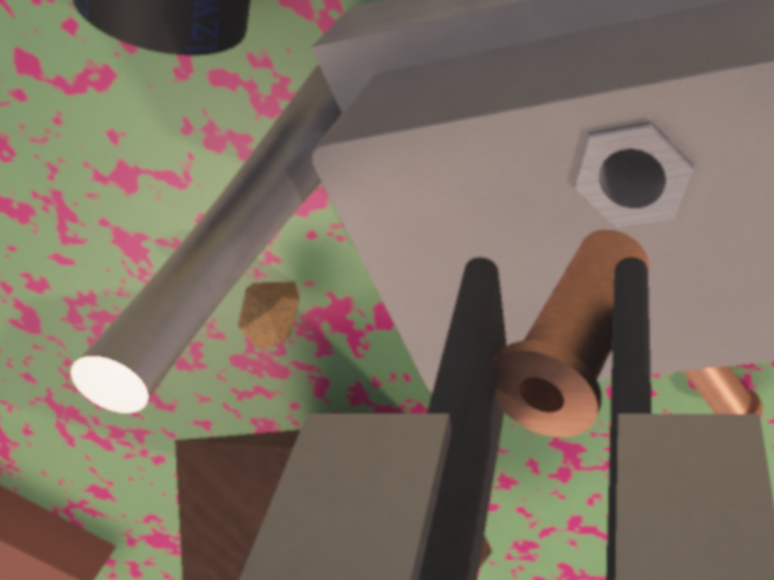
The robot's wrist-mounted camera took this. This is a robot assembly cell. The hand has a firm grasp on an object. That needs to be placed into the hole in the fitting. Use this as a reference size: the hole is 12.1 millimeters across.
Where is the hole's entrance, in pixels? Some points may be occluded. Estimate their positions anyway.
(632, 179)
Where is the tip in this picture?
(614, 260)
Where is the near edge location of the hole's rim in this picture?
(638, 149)
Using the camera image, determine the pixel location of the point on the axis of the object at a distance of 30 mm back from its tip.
(542, 393)
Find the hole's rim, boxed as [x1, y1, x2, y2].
[598, 148, 666, 208]
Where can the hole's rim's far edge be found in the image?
(626, 207)
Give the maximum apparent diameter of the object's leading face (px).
74 px
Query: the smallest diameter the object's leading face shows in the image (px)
56 px
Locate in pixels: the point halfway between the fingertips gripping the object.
(560, 324)
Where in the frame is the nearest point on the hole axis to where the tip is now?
(614, 265)
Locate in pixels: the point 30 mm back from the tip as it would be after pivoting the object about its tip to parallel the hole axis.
(585, 393)
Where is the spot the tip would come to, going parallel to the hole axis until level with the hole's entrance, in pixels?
(632, 174)
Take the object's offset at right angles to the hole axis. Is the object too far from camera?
No
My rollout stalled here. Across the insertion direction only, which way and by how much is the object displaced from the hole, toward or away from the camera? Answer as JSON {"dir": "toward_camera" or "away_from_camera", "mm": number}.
{"dir": "toward_camera", "mm": 1}
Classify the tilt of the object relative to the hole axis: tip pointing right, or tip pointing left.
Right
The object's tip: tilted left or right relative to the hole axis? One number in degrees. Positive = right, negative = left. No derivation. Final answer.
11
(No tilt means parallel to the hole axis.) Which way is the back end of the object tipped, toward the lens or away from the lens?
Away from the lens
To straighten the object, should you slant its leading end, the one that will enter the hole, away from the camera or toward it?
away
